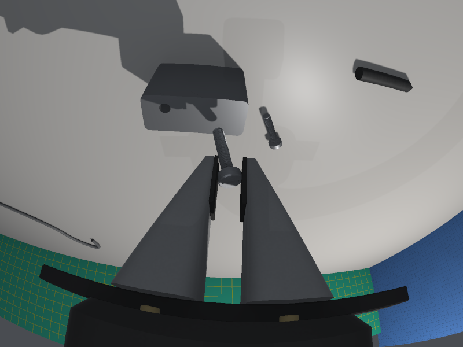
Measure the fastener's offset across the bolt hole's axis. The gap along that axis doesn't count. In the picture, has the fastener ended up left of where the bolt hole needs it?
No
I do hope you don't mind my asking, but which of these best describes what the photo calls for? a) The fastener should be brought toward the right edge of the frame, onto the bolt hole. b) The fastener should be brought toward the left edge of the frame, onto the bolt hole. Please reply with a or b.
b
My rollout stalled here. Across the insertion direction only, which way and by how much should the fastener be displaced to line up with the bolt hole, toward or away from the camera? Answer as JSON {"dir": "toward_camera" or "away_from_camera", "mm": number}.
{"dir": "toward_camera", "mm": 4.1}
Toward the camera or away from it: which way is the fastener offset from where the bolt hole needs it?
Away
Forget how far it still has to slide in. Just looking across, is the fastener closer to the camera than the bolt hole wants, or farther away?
farther away
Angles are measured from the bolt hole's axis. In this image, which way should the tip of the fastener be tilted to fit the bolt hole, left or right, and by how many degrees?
Right, 11 degrees
